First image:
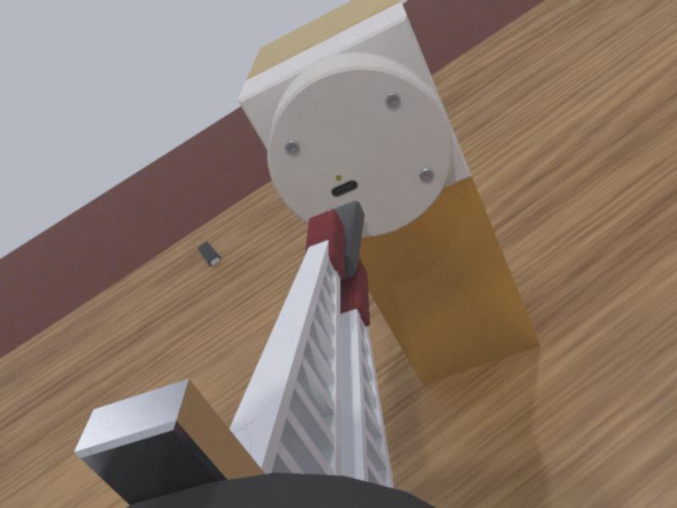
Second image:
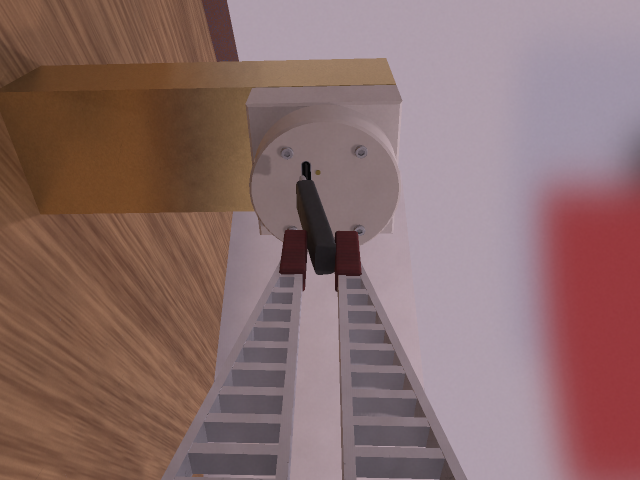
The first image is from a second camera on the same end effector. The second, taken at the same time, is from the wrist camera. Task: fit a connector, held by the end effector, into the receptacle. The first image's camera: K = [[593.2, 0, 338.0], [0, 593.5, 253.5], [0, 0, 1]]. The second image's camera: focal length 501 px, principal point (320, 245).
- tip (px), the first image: (346, 207)
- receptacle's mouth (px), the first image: (344, 188)
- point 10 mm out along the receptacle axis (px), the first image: (344, 203)
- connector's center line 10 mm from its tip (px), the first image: (343, 218)
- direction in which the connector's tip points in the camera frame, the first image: [0.09, -0.40, 0.91]
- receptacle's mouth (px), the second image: (306, 172)
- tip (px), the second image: (302, 185)
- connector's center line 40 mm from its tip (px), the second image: (321, 245)
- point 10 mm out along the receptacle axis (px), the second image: (305, 184)
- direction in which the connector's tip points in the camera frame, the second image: [-0.17, -0.55, 0.82]
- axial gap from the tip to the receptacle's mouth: 10.7 mm
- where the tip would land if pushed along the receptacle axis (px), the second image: (303, 172)
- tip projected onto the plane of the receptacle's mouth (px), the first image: (346, 191)
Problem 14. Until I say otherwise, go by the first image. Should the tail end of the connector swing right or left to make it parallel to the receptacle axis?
right
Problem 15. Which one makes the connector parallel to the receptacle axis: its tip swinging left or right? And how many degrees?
left, 4.5 deg
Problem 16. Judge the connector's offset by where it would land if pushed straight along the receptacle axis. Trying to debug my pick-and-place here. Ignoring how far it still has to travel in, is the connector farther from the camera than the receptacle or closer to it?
Farther
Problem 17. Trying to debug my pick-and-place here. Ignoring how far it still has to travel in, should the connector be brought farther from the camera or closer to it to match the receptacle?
Closer
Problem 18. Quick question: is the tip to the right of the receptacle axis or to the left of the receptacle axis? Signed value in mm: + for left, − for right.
-0.5
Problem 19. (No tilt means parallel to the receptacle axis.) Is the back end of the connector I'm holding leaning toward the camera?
Yes.
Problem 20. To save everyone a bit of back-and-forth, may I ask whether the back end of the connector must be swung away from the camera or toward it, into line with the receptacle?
Away
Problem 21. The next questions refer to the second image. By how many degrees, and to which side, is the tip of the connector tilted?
10.5° to the left
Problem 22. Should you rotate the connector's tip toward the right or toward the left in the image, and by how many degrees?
Toward the right, 10.5°
